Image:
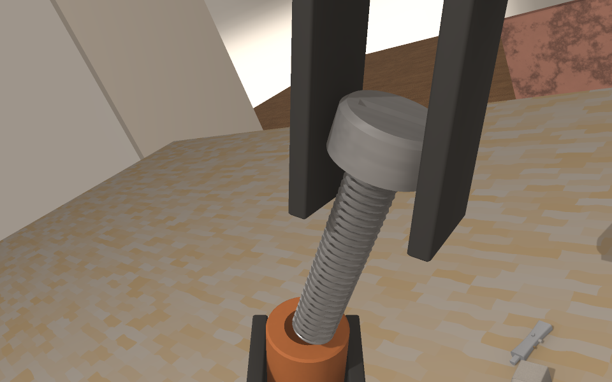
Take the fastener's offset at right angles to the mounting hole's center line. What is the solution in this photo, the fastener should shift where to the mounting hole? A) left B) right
A
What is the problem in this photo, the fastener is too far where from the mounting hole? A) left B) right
B
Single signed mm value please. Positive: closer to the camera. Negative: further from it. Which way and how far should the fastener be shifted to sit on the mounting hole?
-2.4
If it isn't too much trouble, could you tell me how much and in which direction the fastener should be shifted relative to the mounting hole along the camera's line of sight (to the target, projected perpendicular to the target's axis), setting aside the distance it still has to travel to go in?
2.4 mm away from the camera
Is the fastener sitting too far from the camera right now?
No
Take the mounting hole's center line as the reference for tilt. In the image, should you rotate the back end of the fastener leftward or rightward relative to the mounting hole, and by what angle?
Leftward, 12.8°
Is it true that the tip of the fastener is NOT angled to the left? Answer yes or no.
no
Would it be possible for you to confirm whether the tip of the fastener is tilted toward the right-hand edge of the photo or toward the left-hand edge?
It is tilted toward the left-hand edge.
